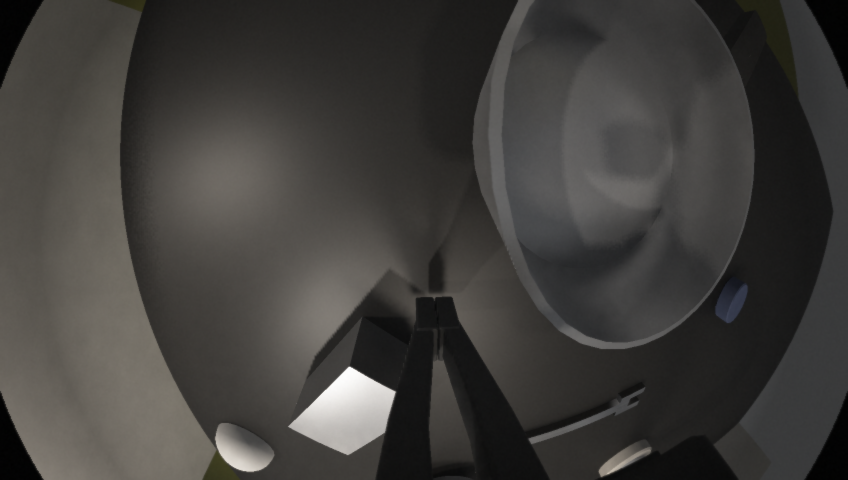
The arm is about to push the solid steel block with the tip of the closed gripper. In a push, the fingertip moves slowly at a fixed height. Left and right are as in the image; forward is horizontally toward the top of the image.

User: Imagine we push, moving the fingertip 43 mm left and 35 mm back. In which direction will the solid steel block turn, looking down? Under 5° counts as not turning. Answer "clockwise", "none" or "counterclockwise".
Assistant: counterclockwise
